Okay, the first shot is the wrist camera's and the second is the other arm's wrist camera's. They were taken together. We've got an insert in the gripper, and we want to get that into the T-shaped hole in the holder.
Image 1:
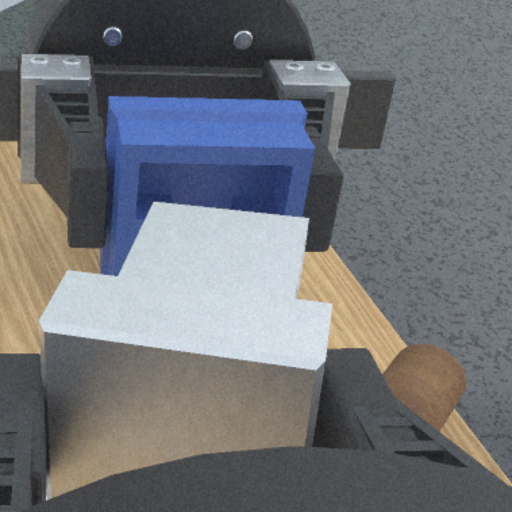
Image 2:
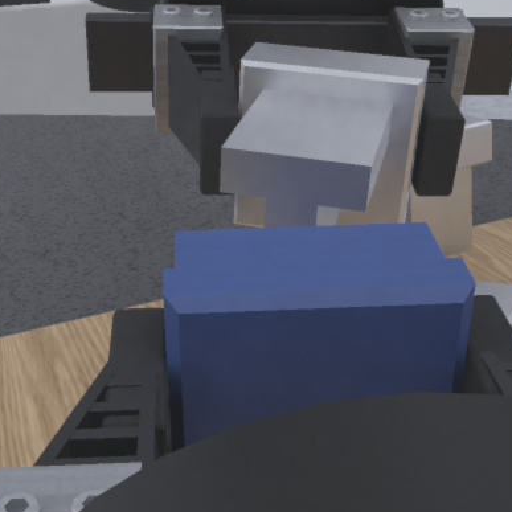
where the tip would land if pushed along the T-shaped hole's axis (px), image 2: (307, 301)
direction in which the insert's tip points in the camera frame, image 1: [0.27, -0.55, 0.79]
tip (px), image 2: (289, 225)
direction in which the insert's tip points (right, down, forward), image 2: [-0.26, 0.51, -0.82]

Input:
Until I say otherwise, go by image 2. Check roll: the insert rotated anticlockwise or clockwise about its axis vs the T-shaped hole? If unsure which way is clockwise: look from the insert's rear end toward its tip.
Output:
anticlockwise
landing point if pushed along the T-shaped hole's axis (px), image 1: (204, 207)
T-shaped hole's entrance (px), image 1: (208, 232)

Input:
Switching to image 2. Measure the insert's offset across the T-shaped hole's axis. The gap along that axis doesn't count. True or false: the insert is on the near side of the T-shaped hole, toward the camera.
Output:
True

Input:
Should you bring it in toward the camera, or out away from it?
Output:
Out away from it
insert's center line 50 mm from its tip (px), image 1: (171, 450)

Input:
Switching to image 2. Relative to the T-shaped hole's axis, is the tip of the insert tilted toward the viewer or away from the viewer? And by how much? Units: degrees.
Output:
toward, 4 deg
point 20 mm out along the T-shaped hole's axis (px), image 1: (222, 282)
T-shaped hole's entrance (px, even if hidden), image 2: (297, 333)
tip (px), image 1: (224, 277)

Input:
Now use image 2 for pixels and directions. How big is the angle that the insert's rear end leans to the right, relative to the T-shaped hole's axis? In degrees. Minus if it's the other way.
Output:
17

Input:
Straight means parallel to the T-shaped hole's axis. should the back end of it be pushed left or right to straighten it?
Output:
left
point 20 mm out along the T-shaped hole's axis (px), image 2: (285, 274)
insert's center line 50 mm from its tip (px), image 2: (332, 134)

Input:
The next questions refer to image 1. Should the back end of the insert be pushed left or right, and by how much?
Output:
Right, 16°

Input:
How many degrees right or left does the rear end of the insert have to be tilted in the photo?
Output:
16° right.
